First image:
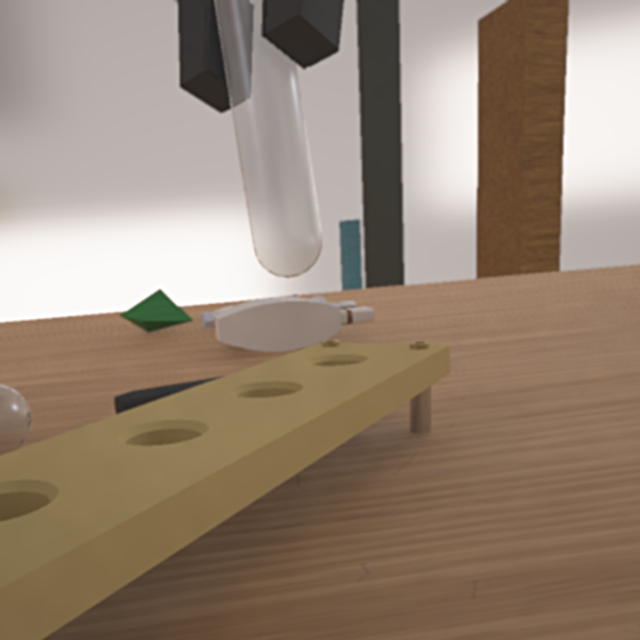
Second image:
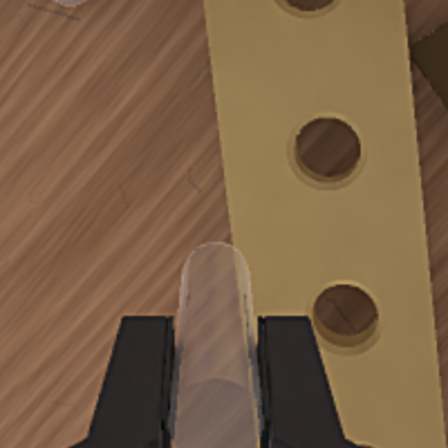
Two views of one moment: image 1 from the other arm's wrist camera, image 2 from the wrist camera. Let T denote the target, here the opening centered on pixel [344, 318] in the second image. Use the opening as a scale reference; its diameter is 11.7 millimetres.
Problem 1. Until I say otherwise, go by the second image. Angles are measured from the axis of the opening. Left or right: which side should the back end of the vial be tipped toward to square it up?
Left
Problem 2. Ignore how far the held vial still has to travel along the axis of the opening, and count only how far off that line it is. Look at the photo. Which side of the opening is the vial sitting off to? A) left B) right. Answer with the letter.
A
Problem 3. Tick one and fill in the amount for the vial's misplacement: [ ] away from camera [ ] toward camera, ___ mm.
Toward camera, 9.3 mm
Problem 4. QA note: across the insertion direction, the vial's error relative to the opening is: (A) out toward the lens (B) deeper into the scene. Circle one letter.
A
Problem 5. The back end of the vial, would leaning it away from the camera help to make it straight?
No
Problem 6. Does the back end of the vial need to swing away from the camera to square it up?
No
